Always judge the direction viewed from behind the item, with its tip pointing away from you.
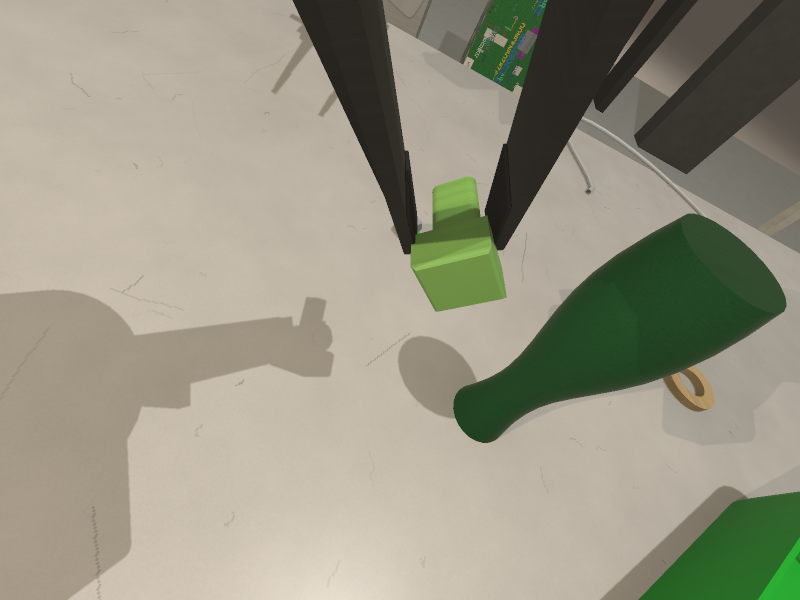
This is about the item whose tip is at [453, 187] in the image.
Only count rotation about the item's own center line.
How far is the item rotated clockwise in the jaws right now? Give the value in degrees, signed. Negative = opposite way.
-17
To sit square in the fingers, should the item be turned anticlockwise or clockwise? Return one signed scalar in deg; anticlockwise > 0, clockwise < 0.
-17
